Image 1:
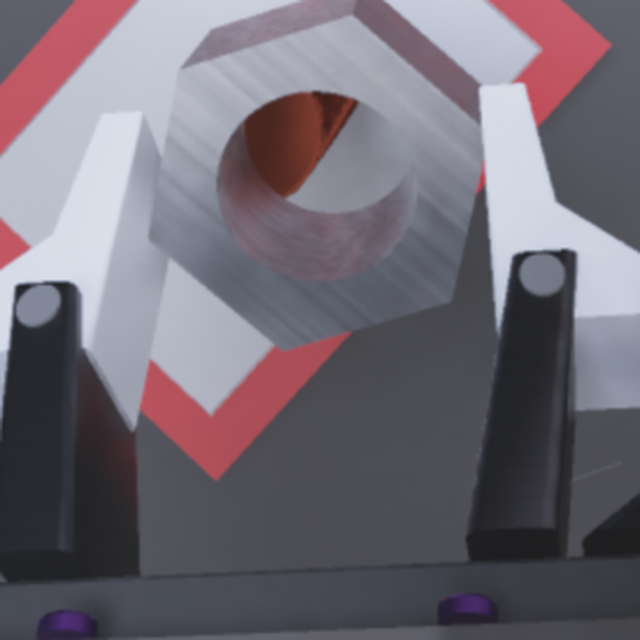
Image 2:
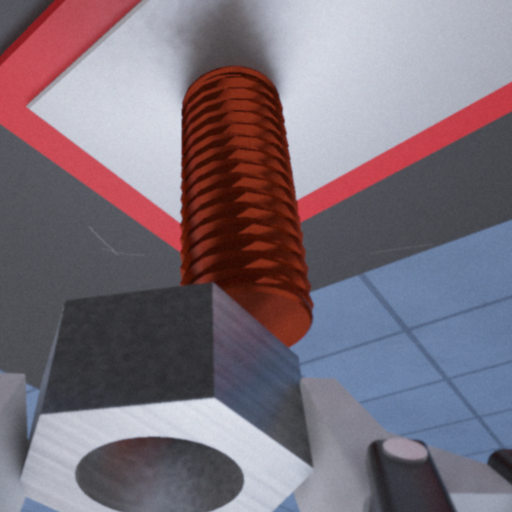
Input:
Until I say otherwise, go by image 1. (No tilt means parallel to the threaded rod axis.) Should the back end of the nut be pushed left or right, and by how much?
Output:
Left, 2°
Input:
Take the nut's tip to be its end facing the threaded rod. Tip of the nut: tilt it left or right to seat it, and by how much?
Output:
Right by 2°
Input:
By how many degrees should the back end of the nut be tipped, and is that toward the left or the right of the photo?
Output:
2°, toward the left.
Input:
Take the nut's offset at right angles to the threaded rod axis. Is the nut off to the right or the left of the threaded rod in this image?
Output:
The right
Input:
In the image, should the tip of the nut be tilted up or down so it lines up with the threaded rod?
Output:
down
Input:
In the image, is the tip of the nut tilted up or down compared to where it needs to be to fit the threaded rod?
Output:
up
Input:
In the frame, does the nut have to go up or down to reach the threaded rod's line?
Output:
It has to go down in the frame.
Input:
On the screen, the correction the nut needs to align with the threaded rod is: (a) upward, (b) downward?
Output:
(b) downward
